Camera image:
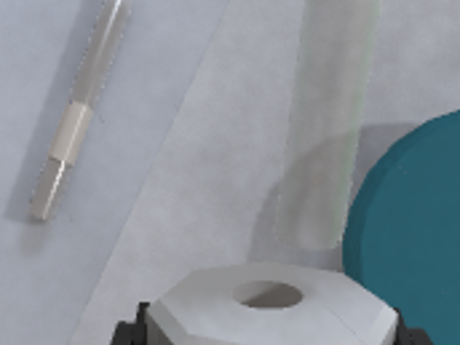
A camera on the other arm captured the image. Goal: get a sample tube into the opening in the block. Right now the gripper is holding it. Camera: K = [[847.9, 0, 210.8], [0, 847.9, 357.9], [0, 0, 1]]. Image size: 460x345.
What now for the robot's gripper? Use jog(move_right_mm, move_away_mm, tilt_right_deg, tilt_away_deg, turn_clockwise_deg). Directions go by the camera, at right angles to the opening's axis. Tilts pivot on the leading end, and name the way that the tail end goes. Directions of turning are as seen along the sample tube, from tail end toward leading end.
jog(-6.3, -2.2, -4, -1, 0)
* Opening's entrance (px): (266, 294)
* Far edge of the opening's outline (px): (268, 281)
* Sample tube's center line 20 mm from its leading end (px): (325, 120)
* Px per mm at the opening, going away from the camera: 2.2
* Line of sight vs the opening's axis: 67.3°
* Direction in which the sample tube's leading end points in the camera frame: [-0.09, 0.89, 0.44]
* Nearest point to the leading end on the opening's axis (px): (269, 242)
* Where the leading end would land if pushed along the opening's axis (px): (303, 291)
